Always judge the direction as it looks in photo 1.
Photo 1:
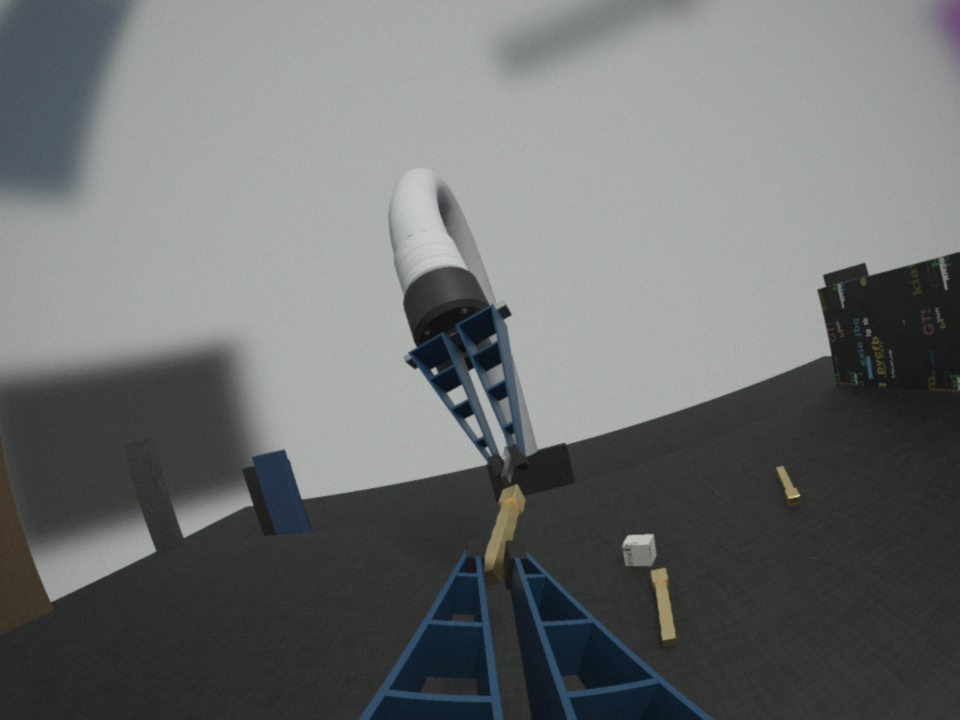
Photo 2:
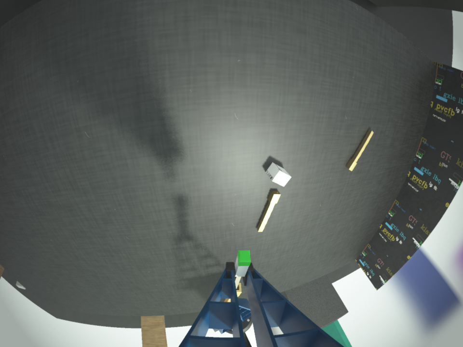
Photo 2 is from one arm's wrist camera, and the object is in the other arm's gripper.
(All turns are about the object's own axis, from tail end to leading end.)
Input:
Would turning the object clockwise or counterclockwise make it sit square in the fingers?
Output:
clockwise
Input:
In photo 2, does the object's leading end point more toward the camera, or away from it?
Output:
toward
